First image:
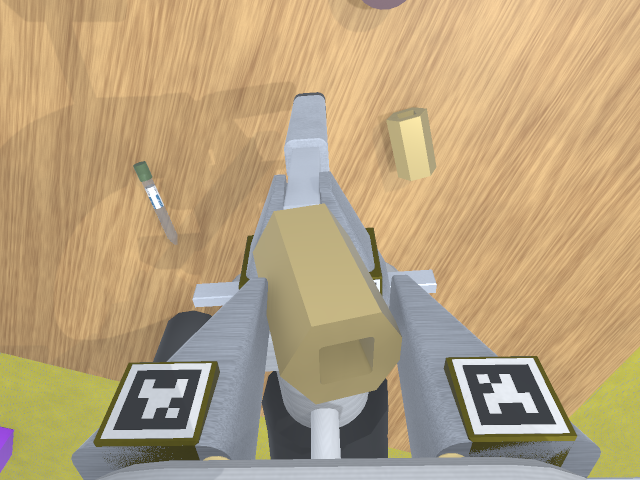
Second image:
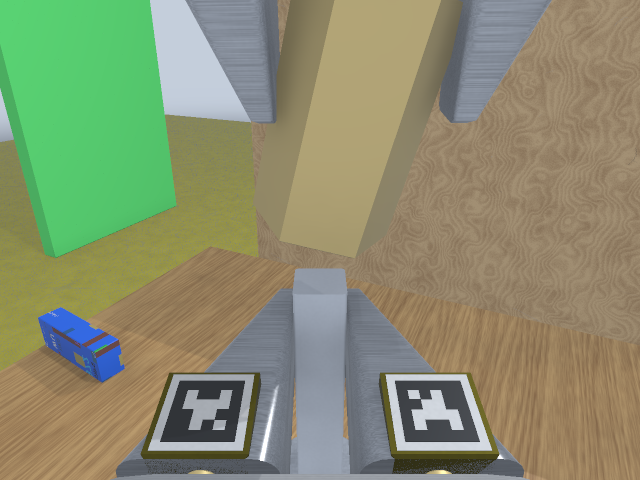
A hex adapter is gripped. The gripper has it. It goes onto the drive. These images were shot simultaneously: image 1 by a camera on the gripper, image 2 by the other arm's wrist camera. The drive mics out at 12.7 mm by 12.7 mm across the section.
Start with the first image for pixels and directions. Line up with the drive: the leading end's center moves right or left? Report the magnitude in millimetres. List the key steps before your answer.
Leading end at (301, 243), drive at (303, 221)
Gap along the axis ≈ 15.7 mm
Pushed straight on, it lands at (303, 220)
Its miss has a component of 0.1 px left
Scale that way ≈ 2.86 px/mm
Offset = 0.1 / 2.86 = 0.0 mm
Final answer: 0.0 mm
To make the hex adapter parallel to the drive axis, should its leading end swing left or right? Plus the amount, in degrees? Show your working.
Leading end at (301, 243)
30 mm back along its center line: (325, 306)
If it were straight, that would be at (297, 301)
The difference has a component of 28.4 px right
At about 3.79 px/mm, that's 28.4 / 3.79 = 7.5 mm
Its back end leans asin(7.5 / 30) = 14° that way, so its leading end points left
Final answer: 14° right
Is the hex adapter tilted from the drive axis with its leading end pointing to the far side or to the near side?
Near side
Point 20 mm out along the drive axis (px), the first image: (301, 250)
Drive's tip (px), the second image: (319, 280)
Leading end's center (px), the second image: (319, 220)
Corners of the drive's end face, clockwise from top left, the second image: (295, 268), (344, 268), (347, 294), (292, 294)
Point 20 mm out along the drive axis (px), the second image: (319, 202)
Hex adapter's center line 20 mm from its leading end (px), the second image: (342, 137)
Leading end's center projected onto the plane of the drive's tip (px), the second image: (319, 280)
